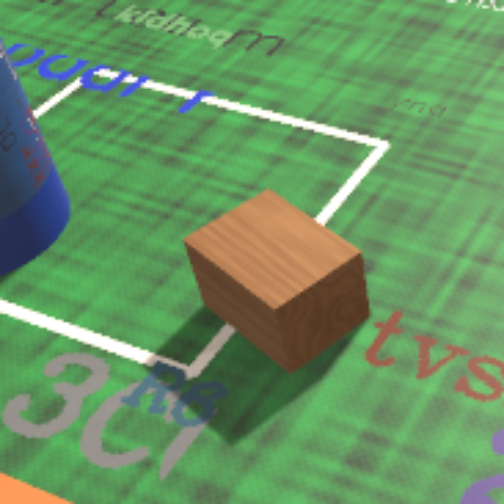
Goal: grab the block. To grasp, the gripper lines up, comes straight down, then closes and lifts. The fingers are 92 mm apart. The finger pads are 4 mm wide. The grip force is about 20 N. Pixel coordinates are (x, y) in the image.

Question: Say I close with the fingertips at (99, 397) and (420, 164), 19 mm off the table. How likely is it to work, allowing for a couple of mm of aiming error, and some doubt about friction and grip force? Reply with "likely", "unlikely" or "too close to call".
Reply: too close to call
